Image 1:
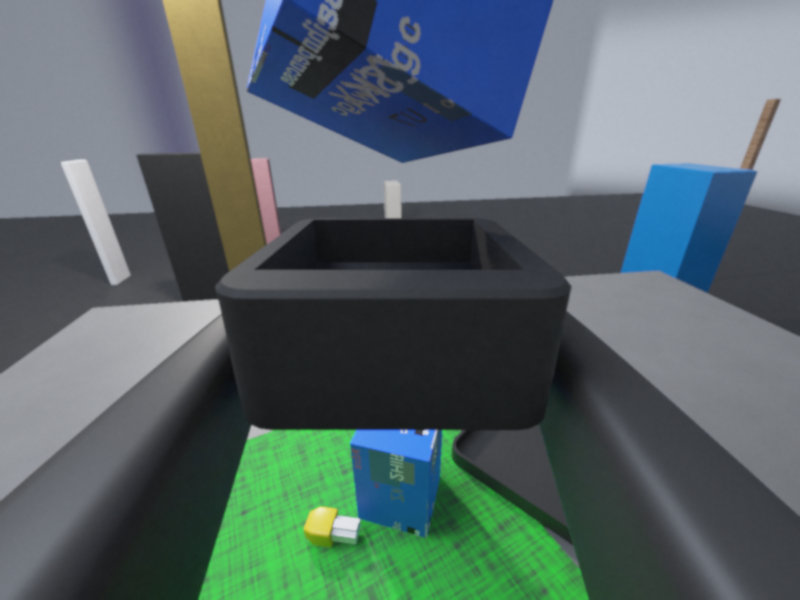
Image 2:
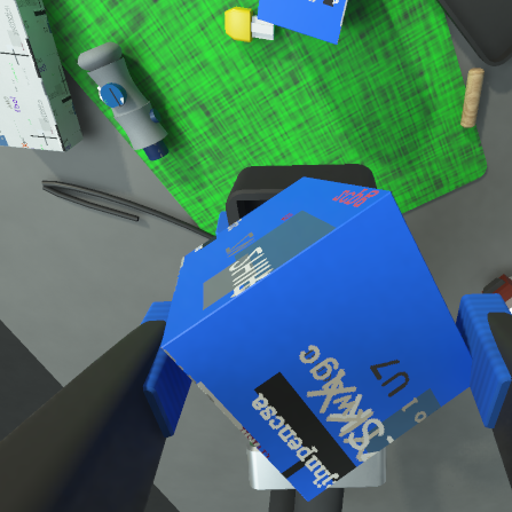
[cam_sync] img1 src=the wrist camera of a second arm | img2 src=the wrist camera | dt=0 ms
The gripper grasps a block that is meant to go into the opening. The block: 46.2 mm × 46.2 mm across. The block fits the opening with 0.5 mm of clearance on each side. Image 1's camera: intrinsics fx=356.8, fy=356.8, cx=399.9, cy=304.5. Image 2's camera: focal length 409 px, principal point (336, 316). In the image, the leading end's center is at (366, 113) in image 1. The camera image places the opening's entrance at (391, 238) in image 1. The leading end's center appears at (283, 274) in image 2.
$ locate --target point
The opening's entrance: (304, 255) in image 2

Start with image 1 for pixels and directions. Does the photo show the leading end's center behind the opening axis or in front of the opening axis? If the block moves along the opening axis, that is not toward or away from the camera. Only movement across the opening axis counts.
behind
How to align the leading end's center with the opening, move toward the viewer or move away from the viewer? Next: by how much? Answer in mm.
toward, 8.2 mm
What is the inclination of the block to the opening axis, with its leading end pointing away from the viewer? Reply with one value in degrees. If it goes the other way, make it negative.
-17
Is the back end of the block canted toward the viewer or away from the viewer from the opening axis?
away
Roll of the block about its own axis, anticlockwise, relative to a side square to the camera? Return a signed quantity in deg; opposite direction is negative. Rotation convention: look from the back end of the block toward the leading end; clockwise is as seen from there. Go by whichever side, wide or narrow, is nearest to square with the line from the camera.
19
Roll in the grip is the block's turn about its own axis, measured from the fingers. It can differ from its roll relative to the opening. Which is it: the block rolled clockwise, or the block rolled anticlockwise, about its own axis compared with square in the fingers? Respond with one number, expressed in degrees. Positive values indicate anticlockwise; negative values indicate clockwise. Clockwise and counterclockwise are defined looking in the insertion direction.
30
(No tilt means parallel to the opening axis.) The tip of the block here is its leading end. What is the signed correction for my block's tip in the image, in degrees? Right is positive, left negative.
17°
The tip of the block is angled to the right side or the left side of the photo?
It is angled to the left side.
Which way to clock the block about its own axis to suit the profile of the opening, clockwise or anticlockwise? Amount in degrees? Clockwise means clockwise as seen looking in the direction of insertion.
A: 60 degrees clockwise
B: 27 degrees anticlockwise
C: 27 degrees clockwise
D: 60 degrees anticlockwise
C
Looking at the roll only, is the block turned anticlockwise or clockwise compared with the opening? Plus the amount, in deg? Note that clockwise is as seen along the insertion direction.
anticlockwise, 27 degrees
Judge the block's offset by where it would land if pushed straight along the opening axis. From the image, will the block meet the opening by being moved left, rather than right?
No
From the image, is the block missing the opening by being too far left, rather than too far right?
Yes
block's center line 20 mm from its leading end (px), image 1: (390, 20)
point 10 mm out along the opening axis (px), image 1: (391, 194)
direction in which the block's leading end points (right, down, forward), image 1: [-0.27, 0.96, 0.11]
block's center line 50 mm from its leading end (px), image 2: (319, 328)
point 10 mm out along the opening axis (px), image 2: (303, 268)
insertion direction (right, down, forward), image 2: [-0.02, -0.63, 0.78]
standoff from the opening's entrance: 26.5 mm
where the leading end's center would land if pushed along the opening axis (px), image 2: (288, 237)
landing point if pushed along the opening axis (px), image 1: (370, 231)
